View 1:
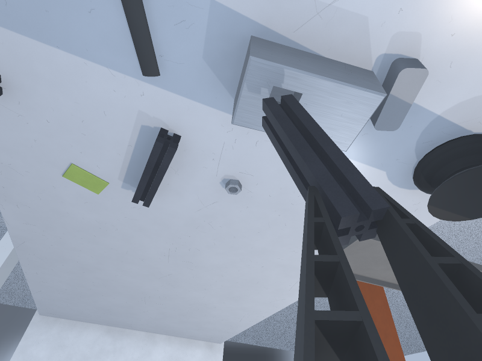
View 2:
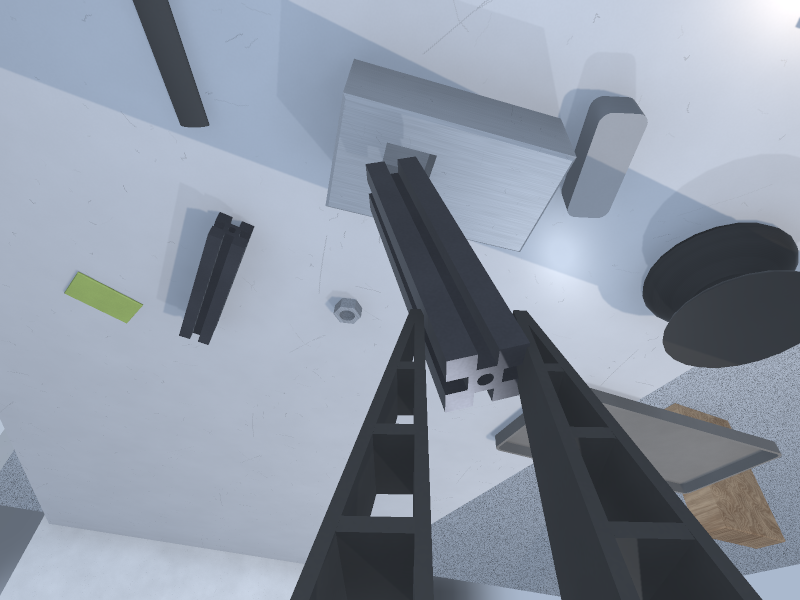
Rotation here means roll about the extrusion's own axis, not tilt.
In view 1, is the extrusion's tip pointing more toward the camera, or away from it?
Away
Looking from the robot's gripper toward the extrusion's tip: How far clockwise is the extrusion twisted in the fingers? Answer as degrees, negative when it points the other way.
-3
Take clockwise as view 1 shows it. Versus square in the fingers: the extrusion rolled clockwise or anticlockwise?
Anticlockwise
